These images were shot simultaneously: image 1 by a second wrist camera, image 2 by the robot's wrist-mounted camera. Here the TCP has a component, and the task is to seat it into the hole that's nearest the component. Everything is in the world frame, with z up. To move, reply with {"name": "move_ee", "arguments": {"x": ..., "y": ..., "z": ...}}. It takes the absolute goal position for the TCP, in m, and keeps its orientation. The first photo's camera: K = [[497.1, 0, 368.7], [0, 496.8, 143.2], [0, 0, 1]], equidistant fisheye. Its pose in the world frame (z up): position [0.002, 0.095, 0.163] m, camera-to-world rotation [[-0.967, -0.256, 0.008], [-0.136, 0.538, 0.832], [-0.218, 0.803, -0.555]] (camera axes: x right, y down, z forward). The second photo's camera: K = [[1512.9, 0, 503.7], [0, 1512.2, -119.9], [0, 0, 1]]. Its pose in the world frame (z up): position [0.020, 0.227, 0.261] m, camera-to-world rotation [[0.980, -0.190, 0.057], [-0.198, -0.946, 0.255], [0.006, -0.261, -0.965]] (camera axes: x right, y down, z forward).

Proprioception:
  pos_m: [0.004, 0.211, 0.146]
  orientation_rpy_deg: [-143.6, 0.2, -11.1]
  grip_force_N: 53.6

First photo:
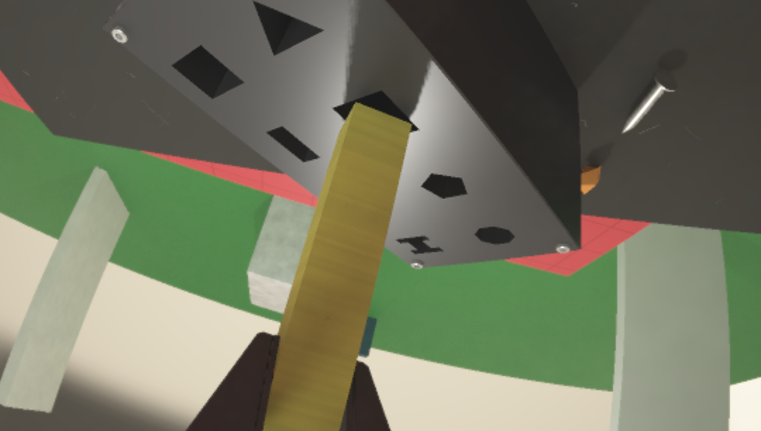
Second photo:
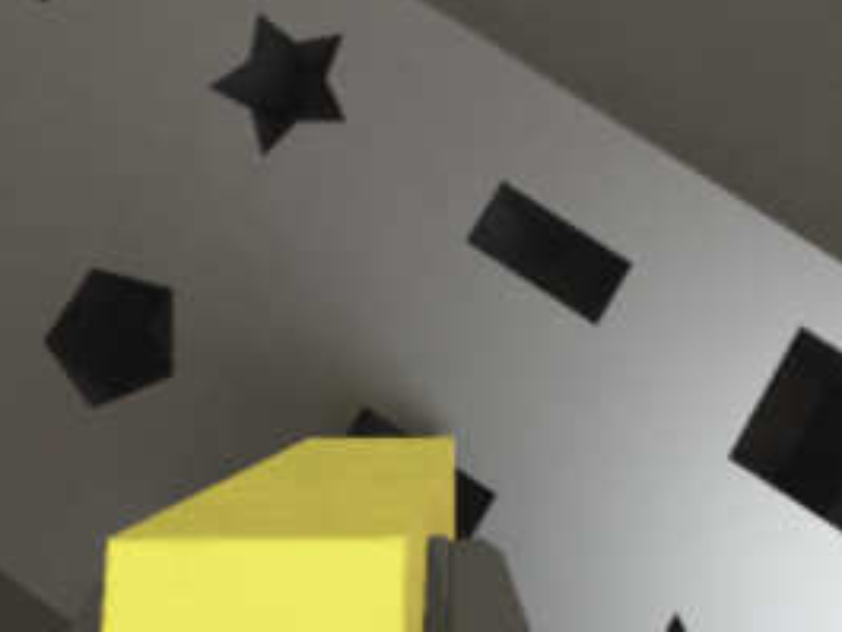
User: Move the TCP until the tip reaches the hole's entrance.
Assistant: {"name": "move_ee", "arguments": {"x": 0.004, "y": 0.210, "z": 0.144}}
